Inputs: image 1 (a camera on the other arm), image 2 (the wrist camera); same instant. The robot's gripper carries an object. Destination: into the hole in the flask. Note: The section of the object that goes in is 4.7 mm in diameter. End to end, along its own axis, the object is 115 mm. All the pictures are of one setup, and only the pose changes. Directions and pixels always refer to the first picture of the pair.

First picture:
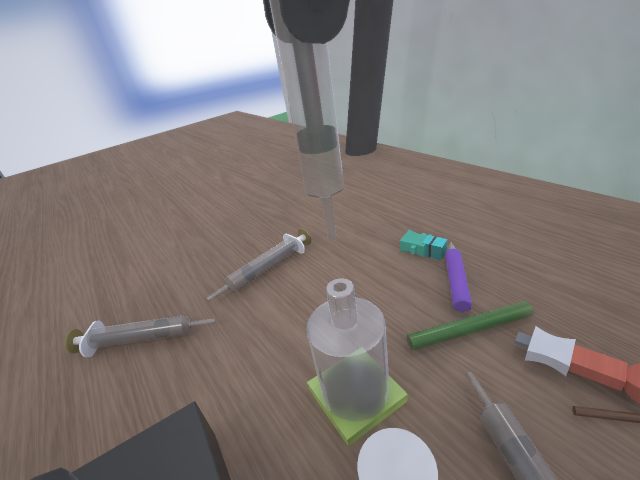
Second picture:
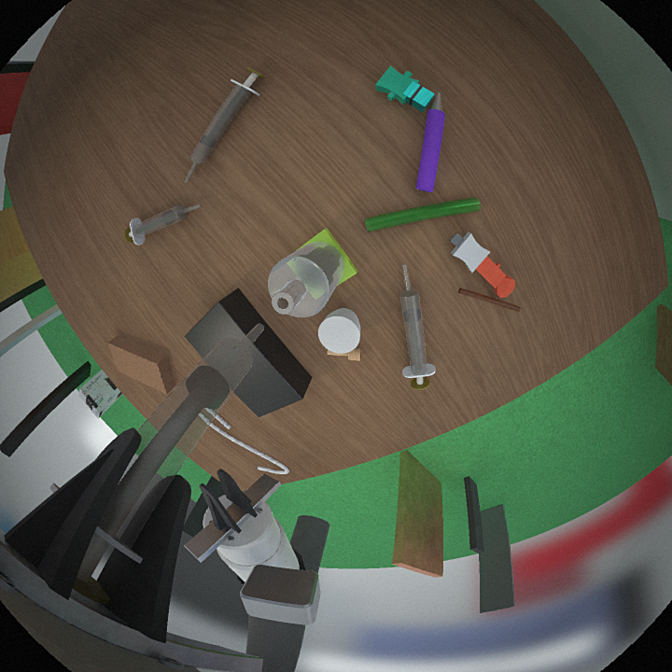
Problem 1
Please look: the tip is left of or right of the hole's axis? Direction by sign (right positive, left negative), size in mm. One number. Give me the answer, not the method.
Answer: 0.0
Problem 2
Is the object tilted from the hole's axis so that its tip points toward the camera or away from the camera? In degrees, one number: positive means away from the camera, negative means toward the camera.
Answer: 0
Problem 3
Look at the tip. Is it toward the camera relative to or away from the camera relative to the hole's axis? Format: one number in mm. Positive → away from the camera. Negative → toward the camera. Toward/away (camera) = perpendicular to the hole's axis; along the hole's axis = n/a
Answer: 0.0
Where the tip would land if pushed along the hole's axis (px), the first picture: (339, 287)

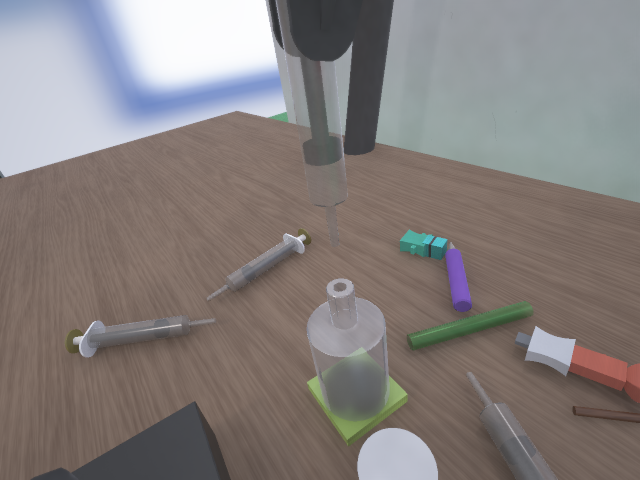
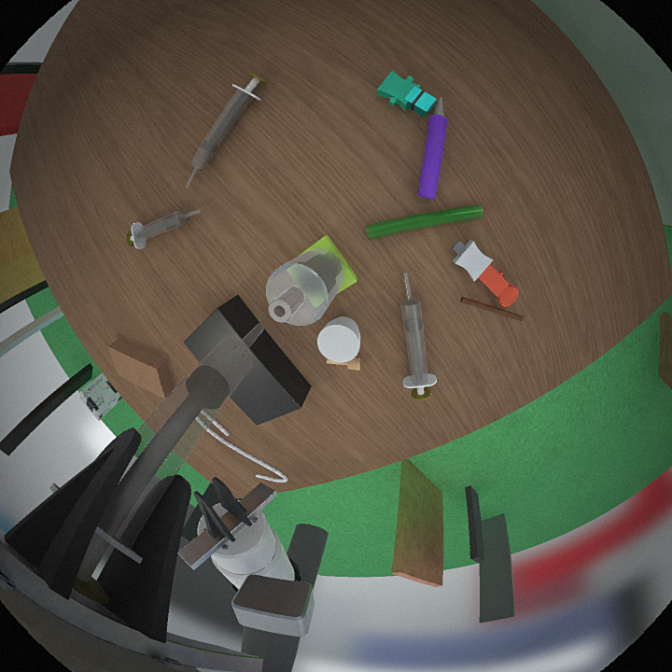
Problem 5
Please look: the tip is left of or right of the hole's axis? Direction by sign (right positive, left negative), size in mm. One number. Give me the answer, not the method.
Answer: 0.8
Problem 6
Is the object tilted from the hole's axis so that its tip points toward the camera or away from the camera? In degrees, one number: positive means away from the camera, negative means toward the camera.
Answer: 2
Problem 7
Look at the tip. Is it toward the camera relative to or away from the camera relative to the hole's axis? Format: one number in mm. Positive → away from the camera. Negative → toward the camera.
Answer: 1.8
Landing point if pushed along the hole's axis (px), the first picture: (341, 284)

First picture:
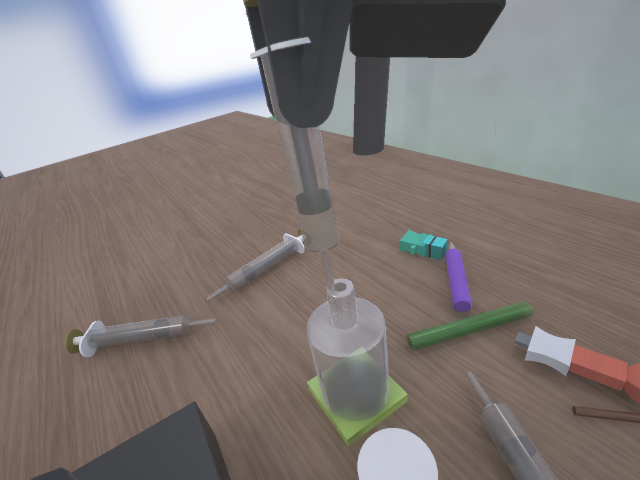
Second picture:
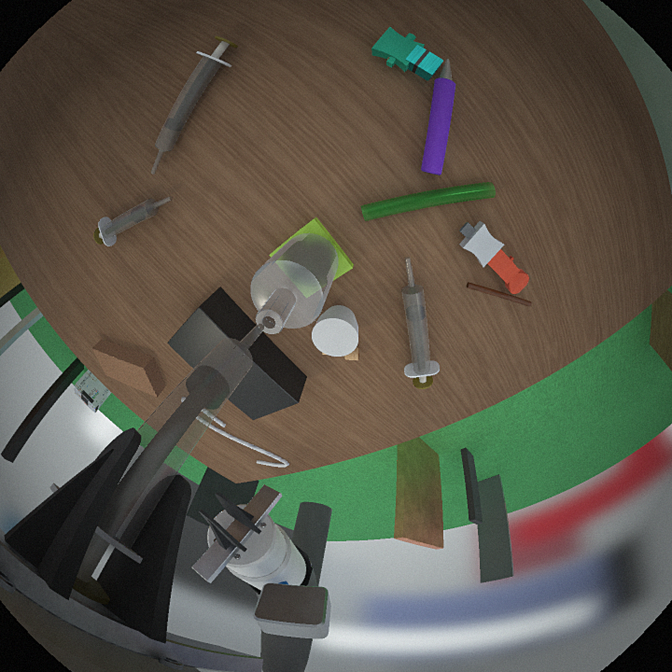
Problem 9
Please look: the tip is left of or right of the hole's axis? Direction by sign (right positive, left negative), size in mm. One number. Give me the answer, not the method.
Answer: -4.0
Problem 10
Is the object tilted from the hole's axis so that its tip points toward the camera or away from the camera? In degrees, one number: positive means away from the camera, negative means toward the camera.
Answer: -7
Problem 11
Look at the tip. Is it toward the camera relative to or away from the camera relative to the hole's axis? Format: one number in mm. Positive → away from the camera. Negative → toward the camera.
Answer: -1.1
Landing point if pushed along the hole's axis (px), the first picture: (331, 289)
